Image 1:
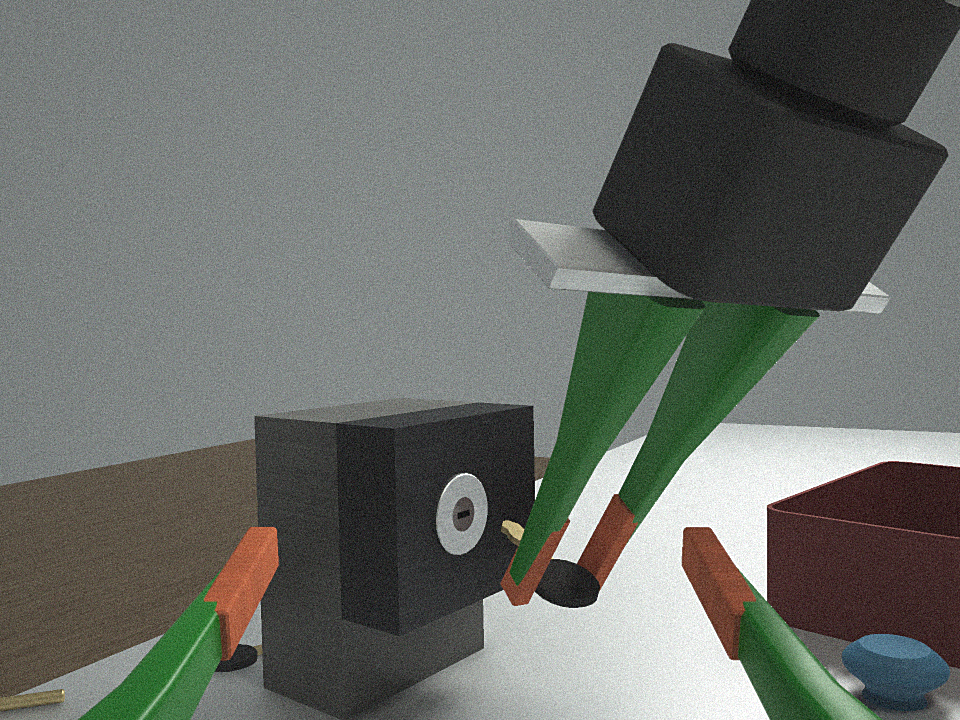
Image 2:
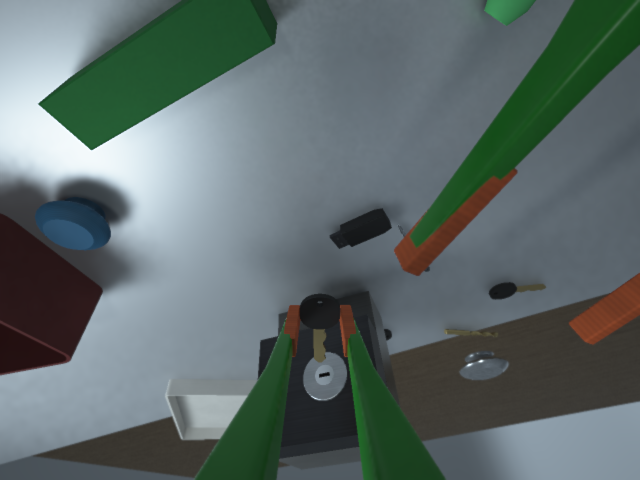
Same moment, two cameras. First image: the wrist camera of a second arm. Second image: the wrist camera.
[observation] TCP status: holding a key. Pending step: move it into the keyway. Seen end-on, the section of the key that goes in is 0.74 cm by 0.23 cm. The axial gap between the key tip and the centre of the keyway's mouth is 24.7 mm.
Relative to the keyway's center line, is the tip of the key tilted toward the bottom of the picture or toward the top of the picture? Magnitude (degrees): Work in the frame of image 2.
Down, 20°
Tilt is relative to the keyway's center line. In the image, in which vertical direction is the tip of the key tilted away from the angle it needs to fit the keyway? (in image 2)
Down
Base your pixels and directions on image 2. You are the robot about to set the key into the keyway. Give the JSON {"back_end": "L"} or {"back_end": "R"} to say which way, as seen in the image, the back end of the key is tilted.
{"back_end": "R"}
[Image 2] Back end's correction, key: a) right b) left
b
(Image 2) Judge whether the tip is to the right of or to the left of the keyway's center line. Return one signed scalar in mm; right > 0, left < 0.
6.2
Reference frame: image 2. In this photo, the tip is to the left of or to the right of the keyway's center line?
Right
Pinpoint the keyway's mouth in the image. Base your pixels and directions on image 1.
(463, 514)
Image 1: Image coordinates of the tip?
(505, 523)
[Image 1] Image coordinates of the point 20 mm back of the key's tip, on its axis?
(534, 552)
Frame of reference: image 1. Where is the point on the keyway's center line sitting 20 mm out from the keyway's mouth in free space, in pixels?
(504, 521)
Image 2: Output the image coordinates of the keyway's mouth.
(324, 374)
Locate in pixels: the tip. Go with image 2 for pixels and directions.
(319, 360)
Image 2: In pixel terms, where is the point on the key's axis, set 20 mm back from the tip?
(319, 336)
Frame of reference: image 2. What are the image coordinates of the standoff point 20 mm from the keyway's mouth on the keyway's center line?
(313, 363)
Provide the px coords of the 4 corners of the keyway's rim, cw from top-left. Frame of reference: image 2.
(319, 373), (329, 371), (329, 375), (319, 377)
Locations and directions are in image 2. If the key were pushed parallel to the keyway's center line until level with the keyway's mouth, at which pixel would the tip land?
(333, 374)
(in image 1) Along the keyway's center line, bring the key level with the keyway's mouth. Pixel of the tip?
(453, 514)
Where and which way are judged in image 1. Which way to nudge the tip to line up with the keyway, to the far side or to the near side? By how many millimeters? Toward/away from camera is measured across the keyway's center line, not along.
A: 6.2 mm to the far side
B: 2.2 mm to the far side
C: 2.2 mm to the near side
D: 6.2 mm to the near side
A
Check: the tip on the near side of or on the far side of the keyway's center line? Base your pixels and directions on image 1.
Near side
